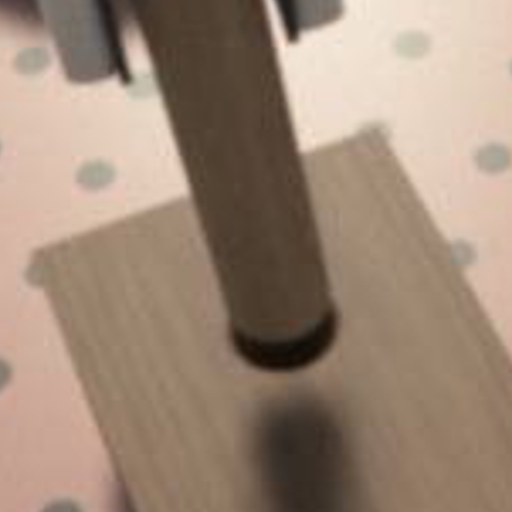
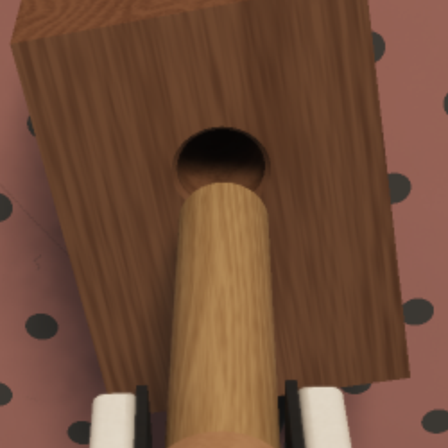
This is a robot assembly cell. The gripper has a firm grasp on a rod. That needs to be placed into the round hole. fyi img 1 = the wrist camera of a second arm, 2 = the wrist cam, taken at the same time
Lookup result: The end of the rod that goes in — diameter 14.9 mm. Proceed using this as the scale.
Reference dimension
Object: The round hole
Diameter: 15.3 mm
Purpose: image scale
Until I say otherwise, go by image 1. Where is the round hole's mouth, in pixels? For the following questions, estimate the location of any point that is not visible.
(283, 327)
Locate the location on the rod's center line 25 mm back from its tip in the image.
(246, 176)
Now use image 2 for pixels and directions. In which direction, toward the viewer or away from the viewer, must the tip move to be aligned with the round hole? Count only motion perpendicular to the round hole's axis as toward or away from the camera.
toward
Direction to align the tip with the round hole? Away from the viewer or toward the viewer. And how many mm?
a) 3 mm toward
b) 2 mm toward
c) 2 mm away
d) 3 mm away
a
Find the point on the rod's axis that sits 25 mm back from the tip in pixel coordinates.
(222, 308)
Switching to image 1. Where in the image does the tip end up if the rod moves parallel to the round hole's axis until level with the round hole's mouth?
(288, 345)
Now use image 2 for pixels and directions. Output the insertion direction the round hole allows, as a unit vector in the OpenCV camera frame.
[0.05, -0.54, 0.84]
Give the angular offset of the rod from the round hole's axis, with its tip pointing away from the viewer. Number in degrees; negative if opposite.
+1
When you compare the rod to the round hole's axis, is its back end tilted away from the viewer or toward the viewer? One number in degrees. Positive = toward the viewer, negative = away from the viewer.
+1
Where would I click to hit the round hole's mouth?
(220, 170)
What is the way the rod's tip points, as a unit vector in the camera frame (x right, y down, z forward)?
[0.08, -0.53, 0.84]
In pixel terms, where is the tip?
(223, 221)
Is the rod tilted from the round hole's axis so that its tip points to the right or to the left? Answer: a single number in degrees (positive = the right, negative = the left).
+2
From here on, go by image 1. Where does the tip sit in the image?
(278, 298)
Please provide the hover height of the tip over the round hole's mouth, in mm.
11
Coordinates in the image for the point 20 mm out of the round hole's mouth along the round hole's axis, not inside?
(264, 238)
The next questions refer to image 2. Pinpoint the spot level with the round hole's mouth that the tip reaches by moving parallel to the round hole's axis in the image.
(221, 187)
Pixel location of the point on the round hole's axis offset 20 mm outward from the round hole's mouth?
(224, 233)
